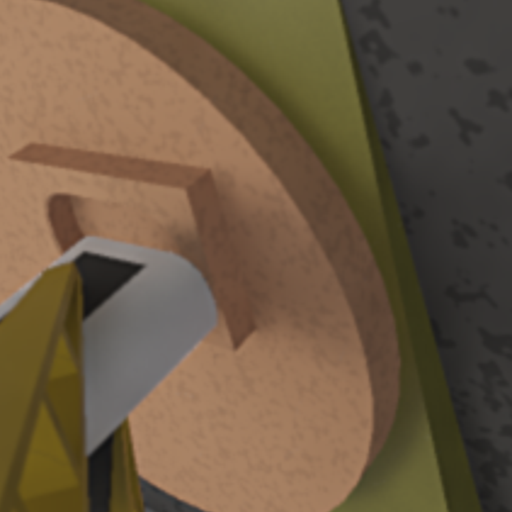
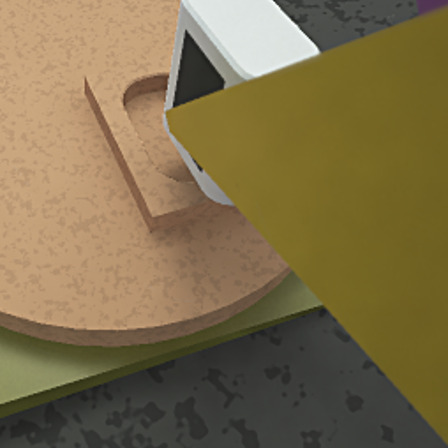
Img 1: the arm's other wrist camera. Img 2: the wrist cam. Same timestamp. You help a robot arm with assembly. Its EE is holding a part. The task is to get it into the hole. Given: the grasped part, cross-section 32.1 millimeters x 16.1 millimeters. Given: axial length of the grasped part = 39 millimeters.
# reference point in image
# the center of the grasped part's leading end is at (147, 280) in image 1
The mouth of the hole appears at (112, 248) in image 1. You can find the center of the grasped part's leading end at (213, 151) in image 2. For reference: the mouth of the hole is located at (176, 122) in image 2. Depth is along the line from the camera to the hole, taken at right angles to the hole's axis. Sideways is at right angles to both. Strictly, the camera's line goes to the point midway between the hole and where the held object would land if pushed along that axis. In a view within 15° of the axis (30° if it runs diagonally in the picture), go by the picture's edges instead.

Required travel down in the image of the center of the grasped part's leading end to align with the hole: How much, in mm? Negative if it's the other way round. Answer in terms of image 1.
-8.5
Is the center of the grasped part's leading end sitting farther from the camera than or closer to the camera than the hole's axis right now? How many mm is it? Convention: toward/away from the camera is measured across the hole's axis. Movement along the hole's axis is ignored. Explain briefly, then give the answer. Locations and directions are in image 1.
Image 1: leading end at (147, 280), hole at (112, 248)
Image 2: leading end at (213, 151), hole at (176, 122)
Let g be the gap along the axis, d the offset away from image 1's camera, and s the offset downward in image 1
s ≈ 8.5 mm
In image 1 it looks -1.4 mm out along the axis: 0.86 g + 0.51 d - 0.01 s = -1.4
In image 2 it looks 9.6 mm across the axis (right is positive): -0.92 d - 0.38 s = 9.6
Solving: g = 6.7 mm, d = -13.9 mm
Final answer: closer, 13.9 mm
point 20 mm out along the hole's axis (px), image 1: (39, 309)
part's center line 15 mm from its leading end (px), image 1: (89, 331)
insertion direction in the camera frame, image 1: [0.65, -0.45, 0.61]
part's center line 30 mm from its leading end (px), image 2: (239, 56)
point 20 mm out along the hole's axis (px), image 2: (186, 67)
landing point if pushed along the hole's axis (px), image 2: (208, 167)
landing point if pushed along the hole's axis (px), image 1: (171, 258)
